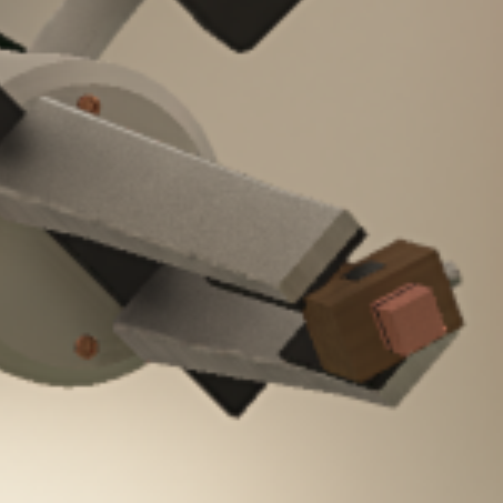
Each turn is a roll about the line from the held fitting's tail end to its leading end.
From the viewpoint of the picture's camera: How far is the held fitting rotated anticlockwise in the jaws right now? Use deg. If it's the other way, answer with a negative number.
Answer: -22

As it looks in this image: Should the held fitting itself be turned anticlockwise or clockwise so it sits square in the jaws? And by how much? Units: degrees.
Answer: Anticlockwise, 22°

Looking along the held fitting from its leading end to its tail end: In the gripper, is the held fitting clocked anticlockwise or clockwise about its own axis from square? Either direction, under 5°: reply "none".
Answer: Clockwise
